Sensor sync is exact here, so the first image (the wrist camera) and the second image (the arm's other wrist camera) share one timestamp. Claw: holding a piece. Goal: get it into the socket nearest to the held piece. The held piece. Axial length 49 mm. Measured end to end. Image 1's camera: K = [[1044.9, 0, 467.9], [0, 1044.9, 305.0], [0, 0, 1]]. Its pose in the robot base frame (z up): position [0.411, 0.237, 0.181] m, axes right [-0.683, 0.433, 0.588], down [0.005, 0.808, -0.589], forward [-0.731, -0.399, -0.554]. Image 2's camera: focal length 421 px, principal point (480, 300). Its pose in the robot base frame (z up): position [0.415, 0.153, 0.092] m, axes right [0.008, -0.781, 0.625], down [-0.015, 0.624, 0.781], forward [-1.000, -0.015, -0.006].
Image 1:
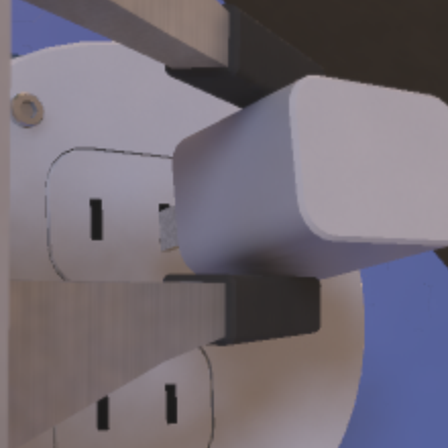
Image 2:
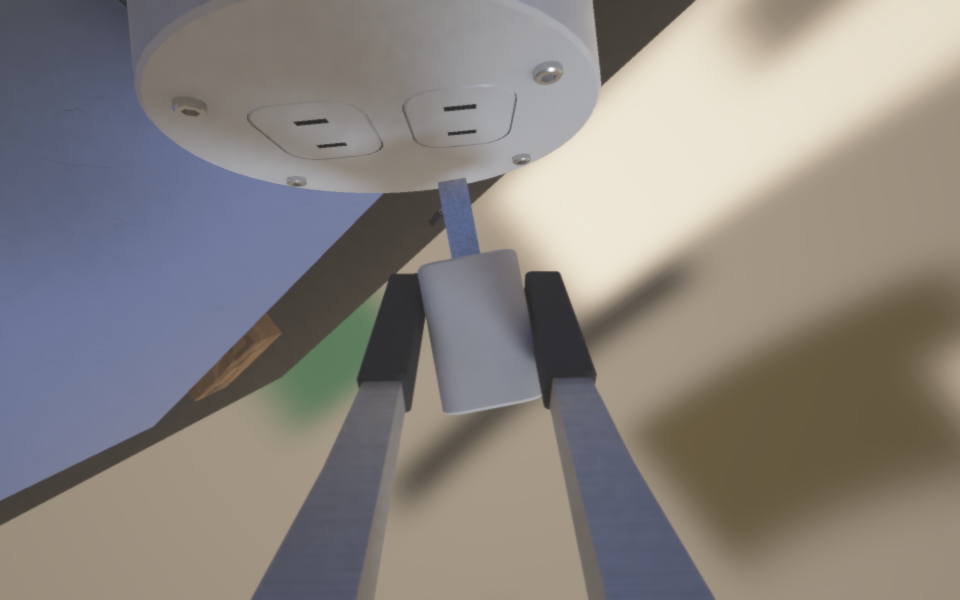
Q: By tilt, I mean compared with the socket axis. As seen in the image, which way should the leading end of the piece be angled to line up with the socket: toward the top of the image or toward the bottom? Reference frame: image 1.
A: top
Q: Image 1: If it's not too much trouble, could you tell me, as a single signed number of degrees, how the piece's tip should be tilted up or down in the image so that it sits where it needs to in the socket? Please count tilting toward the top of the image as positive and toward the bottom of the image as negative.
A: +5.4°
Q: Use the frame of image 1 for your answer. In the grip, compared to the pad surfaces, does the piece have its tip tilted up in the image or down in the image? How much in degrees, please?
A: down, 9.6°
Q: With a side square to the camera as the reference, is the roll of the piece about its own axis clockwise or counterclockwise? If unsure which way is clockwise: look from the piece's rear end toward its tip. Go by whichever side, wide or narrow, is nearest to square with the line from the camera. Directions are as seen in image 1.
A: clockwise
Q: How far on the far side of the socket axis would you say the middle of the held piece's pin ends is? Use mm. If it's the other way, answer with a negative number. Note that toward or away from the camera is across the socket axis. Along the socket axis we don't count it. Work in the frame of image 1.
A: 3.1
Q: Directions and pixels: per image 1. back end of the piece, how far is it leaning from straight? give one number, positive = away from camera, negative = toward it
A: -1.7°
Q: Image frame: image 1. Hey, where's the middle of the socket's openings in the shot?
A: (131, 221)
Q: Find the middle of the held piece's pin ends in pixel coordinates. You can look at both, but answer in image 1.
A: (198, 233)
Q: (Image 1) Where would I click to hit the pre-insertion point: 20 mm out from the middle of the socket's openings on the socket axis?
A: (196, 207)
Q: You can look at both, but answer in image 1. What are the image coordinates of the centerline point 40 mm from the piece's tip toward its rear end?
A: (346, 178)
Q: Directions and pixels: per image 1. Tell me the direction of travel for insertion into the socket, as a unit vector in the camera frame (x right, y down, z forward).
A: [-0.73, 0.06, 0.68]
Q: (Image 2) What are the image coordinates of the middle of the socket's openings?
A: (461, 121)
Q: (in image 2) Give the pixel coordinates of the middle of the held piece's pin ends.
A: (453, 189)
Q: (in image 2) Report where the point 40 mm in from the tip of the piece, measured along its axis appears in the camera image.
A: (485, 358)
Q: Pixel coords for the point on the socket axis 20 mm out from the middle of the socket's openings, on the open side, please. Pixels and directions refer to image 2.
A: (470, 208)
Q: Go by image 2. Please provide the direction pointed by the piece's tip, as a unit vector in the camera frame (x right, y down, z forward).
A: [-0.19, -0.98, 0.06]
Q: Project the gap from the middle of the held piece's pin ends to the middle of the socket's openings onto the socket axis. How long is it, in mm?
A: 14.2 mm
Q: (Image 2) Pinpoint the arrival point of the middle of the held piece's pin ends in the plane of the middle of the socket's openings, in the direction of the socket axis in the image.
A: (447, 129)
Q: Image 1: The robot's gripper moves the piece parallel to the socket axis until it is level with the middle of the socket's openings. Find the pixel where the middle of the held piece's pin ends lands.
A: (153, 242)
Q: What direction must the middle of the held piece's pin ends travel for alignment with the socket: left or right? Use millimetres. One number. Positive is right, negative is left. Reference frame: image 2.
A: 3.3
